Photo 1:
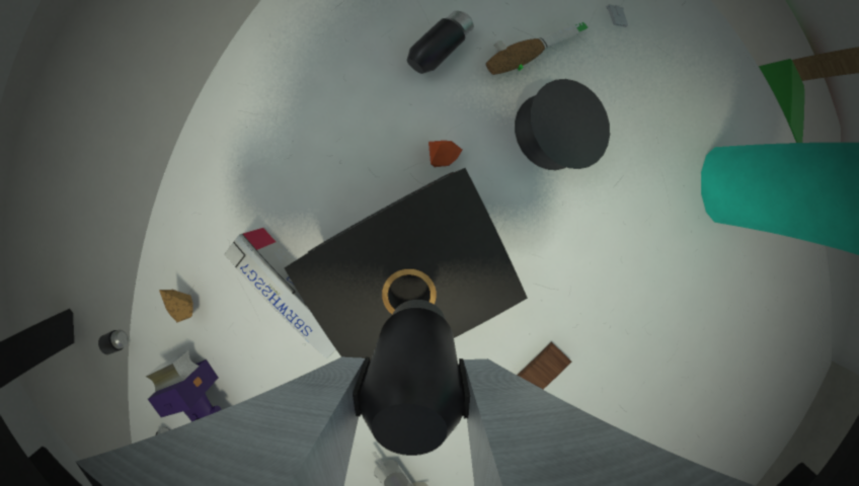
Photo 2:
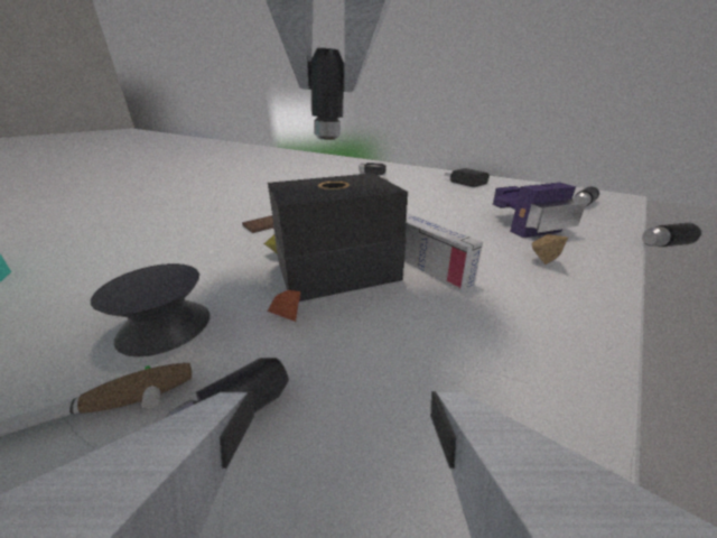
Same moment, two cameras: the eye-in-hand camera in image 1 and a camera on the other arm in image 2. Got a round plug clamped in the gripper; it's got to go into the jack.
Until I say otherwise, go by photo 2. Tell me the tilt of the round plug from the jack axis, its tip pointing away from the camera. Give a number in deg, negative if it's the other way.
1.2

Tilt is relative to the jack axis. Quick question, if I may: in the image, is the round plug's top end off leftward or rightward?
It is off 3.8° rightward.

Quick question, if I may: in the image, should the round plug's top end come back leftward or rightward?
It should come back 3.8° leftward.

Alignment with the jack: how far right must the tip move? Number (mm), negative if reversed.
3.1

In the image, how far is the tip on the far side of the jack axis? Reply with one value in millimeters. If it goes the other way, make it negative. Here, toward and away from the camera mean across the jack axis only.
-0.9

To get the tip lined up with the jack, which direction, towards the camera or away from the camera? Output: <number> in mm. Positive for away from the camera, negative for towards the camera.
0.9
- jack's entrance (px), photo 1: [409, 295]
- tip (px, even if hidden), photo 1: [418, 322]
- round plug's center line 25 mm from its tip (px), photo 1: [415, 361]
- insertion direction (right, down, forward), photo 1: [-0.07, -0.16, 0.98]
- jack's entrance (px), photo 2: [333, 185]
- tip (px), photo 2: [327, 138]
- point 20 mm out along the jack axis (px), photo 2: [332, 157]
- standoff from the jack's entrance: 32.4 mm
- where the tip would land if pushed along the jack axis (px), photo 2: [329, 185]
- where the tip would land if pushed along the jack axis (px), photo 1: [415, 291]
